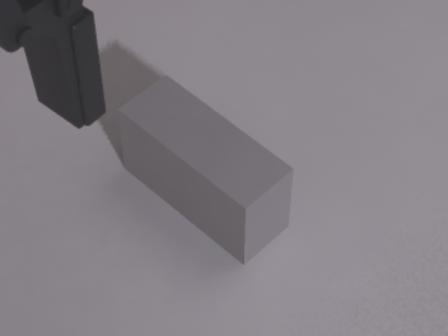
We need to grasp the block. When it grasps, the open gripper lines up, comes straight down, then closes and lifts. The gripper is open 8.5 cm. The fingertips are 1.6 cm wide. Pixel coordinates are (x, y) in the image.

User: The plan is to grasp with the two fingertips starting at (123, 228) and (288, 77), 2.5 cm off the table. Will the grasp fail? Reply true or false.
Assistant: false
